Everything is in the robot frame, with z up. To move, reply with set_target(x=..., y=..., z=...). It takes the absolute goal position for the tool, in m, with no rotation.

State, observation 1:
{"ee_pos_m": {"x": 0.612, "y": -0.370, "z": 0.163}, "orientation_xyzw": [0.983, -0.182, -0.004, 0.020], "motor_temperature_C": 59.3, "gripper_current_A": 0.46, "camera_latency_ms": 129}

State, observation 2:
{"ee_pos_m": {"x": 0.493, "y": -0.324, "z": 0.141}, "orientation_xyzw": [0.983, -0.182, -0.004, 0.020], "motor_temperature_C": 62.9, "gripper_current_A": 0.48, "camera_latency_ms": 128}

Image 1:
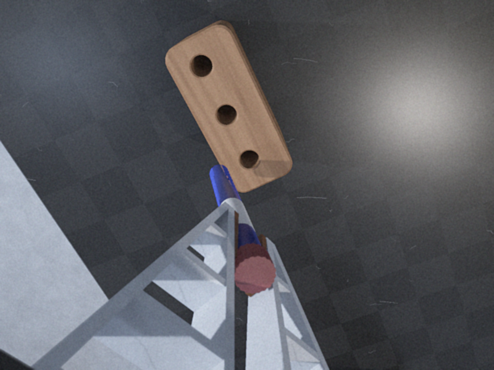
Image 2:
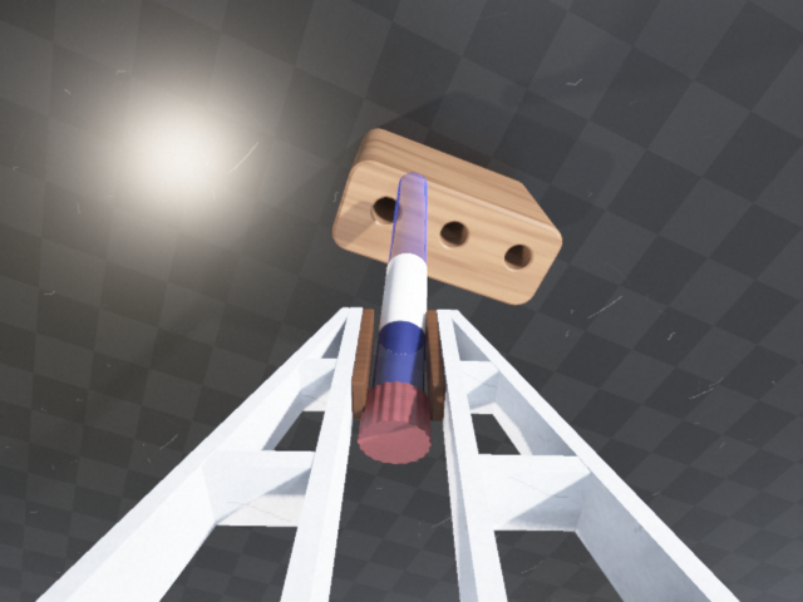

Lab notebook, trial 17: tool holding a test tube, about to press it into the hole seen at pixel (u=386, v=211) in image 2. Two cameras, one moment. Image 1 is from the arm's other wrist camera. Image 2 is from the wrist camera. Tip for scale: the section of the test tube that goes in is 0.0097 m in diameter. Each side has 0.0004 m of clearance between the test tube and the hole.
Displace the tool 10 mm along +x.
set_target(x=0.503, y=-0.324, z=0.141)
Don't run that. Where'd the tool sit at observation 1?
{"x": 0.612, "y": -0.370, "z": 0.163}
